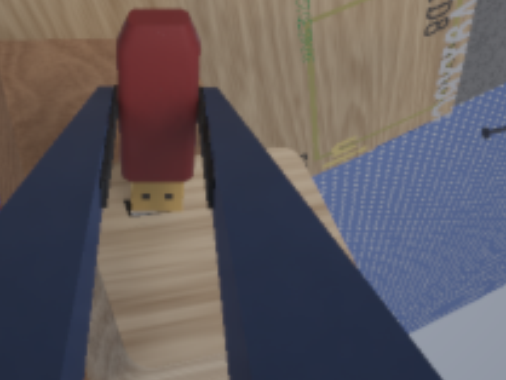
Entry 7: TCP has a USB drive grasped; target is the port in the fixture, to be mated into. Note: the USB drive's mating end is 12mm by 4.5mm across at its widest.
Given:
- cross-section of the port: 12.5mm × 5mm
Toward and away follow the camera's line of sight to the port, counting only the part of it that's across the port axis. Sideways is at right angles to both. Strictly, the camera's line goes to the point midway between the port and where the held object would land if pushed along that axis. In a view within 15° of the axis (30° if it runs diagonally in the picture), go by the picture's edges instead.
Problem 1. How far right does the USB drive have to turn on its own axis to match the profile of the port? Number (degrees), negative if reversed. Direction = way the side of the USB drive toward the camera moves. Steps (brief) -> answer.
Across its tip, its midline runs from (131, 205) to (182, 205)
Matched to the port, that would run from (133, 211) to (180, 199)
So it's rolled about 20° left
Answer: 20
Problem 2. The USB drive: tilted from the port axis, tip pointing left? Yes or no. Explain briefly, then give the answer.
Tip at (157, 205)
50 mm back along its center line: (158, 32)
If it were straight, that would be at (233, 59)
The difference has a component of 80.2 px left
At about 5.26 px/mm, that's 80.2 / 5.26 = 15.2 mm
Its back end leans asin(15.2 / 50) = 18° that way, so its tip points right
Answer: no
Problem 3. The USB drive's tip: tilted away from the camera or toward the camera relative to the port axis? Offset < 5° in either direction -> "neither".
neither
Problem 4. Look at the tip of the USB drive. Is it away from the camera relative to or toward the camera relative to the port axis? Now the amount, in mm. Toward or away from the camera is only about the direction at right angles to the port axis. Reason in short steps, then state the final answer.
Tip at (157, 205), port at (149, 205)
Gap along the axis ≈ 3.7 mm
Pushed straight in, it lands at (152, 213)
Its miss has a component of 5.6 px toward the camera
Scale that way ≈ 3.27 px/mm
Offset = 5.6 / 3.27 = 1.7 mm
Answer: toward, 1.7 mm
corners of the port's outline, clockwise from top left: (122, 199), (169, 194), (176, 211), (128, 217)
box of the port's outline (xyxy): [122, 194, 176, 217]
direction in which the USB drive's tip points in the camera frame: [-0.01, 0.81, 0.59]
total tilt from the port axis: 18°
